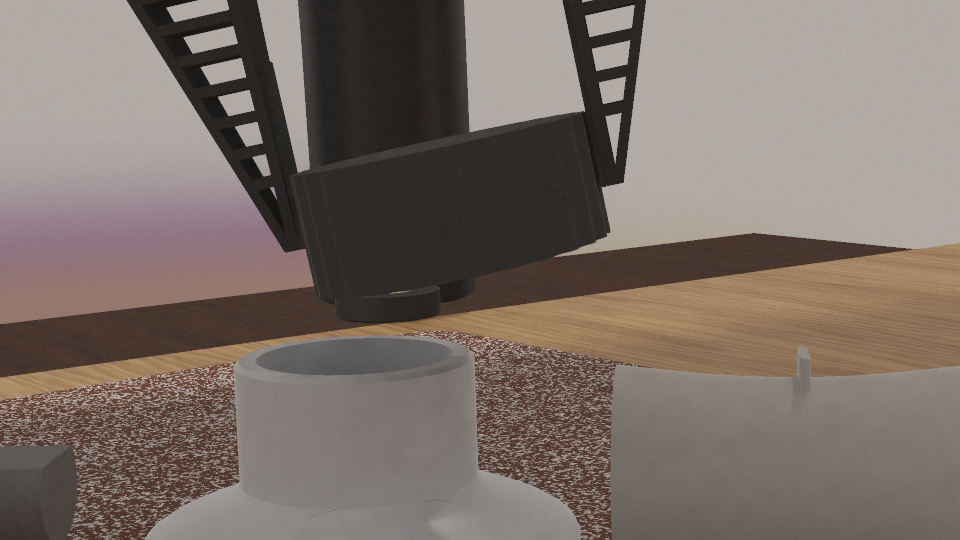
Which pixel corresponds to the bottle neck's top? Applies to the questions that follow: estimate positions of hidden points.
(354, 355)
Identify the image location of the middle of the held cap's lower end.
(463, 261)
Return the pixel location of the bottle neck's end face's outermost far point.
(357, 335)
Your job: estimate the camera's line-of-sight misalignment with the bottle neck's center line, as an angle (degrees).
79.5°
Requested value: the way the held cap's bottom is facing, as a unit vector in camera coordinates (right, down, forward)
[0.21, 0.97, 0.11]
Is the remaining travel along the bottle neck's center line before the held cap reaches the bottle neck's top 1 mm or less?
No
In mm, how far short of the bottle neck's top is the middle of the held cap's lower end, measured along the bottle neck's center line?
16 mm
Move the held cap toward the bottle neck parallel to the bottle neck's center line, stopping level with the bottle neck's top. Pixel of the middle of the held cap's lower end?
(466, 368)
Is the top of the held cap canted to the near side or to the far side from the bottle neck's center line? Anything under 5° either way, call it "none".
none
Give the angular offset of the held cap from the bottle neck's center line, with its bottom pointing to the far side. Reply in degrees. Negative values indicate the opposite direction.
-1.4
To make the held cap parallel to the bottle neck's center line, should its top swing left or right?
Right
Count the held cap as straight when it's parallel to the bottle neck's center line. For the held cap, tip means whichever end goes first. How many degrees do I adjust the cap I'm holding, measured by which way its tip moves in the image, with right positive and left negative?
-10.3°
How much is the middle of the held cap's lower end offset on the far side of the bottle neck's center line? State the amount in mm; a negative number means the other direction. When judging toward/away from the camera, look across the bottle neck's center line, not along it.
-15
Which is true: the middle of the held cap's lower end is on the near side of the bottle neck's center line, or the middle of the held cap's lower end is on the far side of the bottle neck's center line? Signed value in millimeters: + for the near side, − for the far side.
+15
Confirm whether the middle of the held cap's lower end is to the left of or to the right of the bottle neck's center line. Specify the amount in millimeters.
Right, 17 mm
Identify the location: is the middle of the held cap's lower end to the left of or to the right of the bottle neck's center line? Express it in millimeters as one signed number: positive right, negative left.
+17
